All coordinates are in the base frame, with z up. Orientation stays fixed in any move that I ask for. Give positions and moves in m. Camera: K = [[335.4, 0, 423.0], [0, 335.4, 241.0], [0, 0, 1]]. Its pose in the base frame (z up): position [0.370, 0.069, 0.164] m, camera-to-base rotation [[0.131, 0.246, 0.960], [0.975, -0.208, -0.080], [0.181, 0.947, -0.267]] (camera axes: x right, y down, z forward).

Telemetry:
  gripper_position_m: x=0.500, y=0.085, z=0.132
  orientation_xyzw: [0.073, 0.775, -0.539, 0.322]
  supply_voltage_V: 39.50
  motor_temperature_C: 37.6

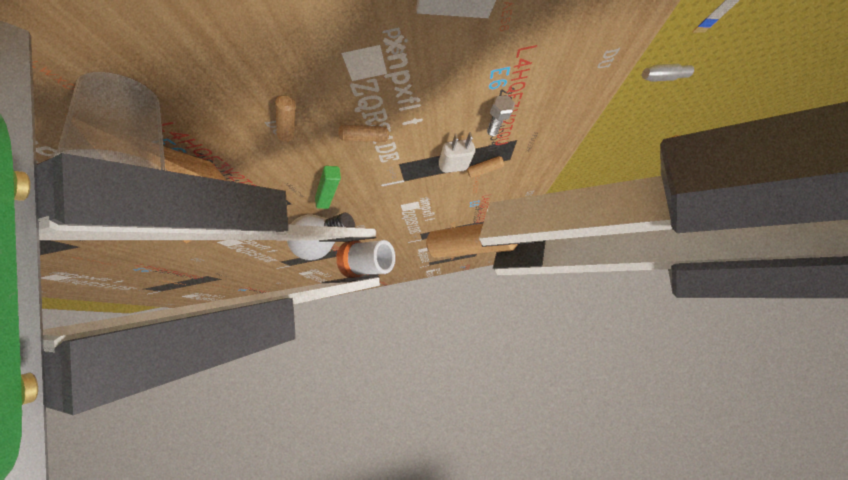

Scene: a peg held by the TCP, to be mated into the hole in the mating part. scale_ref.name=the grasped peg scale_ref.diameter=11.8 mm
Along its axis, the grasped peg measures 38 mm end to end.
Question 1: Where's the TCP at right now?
x=0.500, y=0.085, z=0.132
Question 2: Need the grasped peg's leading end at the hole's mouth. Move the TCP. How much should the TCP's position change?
x=0.008, y=-0.022, z=-0.001
